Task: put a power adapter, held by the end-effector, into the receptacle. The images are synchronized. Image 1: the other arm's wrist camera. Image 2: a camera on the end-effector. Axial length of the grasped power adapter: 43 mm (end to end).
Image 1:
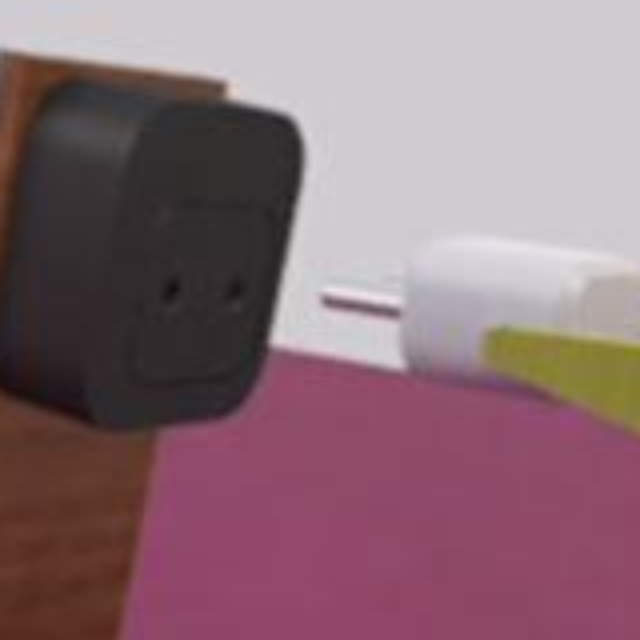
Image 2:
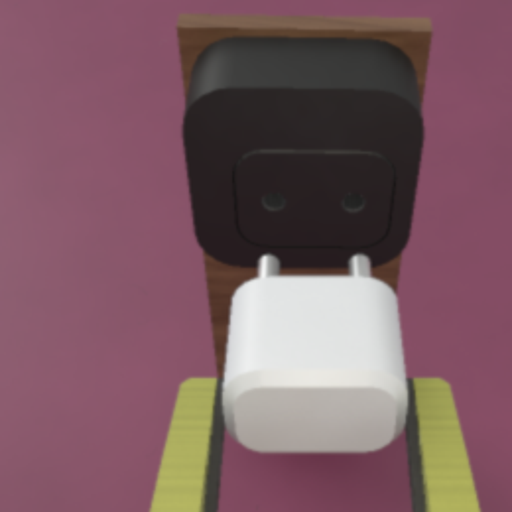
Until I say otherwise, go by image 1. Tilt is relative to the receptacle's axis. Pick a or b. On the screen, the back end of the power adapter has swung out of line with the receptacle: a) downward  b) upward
b

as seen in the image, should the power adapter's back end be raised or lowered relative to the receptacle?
it should be lowered.

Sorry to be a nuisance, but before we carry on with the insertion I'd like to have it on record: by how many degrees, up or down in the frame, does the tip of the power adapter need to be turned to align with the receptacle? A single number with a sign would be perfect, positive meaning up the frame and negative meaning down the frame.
+6°

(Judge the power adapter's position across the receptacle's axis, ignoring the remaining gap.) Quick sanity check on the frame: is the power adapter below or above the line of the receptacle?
Above

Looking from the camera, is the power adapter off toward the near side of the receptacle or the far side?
Near side

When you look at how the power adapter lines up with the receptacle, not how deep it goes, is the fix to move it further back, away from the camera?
Yes

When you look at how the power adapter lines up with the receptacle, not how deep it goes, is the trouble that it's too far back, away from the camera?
No
